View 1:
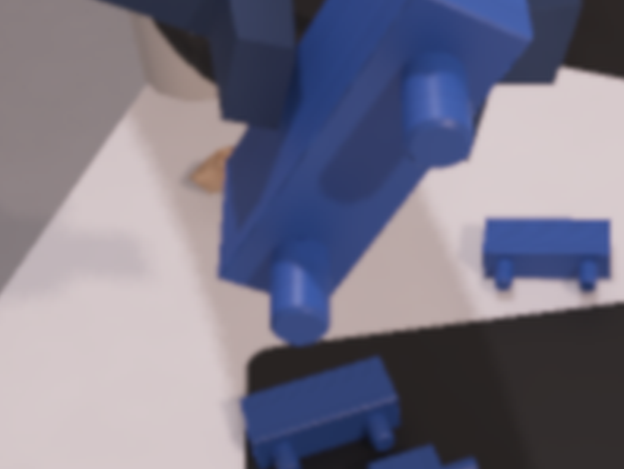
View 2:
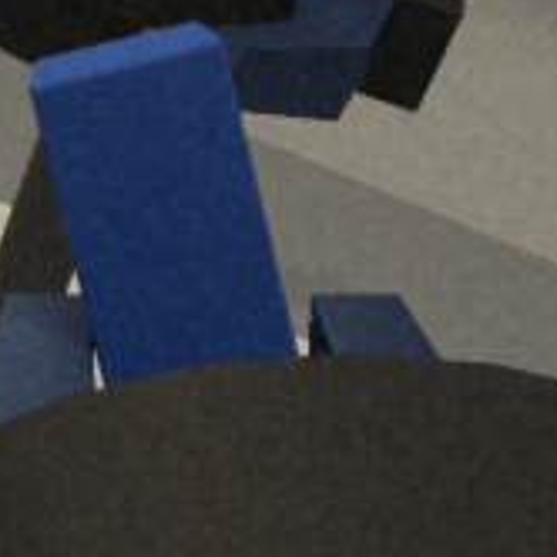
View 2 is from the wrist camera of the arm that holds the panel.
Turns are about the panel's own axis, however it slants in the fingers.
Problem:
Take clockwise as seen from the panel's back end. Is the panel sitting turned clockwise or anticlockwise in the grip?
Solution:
Anticlockwise
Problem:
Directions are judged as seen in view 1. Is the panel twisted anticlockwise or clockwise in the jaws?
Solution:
Clockwise
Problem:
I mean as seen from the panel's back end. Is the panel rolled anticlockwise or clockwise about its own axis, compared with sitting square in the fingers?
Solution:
Anticlockwise
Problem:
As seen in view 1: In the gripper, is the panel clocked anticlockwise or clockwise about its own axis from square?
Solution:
Clockwise
